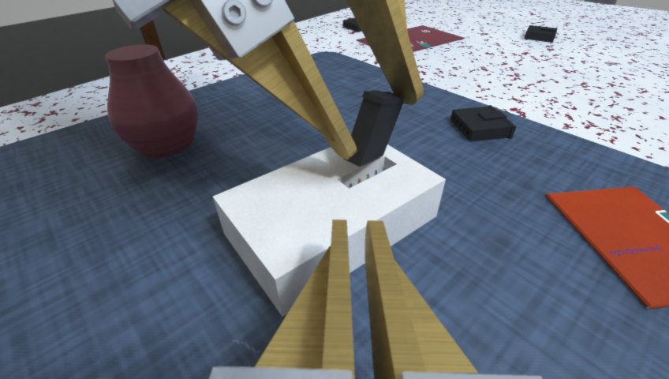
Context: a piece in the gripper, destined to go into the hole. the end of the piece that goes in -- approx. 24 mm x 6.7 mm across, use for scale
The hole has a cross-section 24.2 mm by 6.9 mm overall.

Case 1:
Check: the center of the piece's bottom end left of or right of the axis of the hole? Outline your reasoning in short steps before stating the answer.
Leading end at (364,157), hole at (367,171)
Gap along the axis ≈ 4.9 mm
Pushed straight in, it lands at (363,168)
Its miss has a component of 4.3 px left
Scale that way ≈ 2.65 px/mm
Offset = 4.3 / 2.65 = 1.6 mm
Answer: Left

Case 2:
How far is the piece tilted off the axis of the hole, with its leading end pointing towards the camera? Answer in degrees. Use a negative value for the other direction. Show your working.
If it were straight, the piece would be seen about 56° from end-on
It's seen about 74° from end-on
Its top leans 74 - 56 = 18° away from the camera, so its leading end points towards the camera
Answer: 18

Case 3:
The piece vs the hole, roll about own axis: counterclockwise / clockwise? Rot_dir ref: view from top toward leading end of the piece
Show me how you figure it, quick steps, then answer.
Across its leading end, its midline runs from (356,154) to (372,161)
Matched to the hole, that would run from (358,154) to (370,161)
So it's rolled about 22° counterclockwise
Answer: Counterclockwise

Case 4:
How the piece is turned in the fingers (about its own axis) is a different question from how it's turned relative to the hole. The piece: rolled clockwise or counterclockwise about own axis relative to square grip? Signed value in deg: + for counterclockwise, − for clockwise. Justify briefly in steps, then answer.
Across its leading end, its midline runs from (356,154) to (372,161)
Square in the fingers, that would run from (358,154) to (370,161)
So it's rolled about 23° counterclockwise
Answer: 23

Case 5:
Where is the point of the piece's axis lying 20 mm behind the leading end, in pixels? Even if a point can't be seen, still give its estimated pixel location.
(383,105)

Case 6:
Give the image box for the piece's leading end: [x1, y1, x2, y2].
[342, 149, 383, 167]

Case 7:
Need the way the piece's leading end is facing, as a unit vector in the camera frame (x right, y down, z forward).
[-0.29, 0.87, 0.39]

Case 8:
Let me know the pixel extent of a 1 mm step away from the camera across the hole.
1.6

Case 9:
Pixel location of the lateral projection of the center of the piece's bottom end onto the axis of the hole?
(368,160)

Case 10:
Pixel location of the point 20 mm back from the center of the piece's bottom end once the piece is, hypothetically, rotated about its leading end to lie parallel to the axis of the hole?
(367,108)
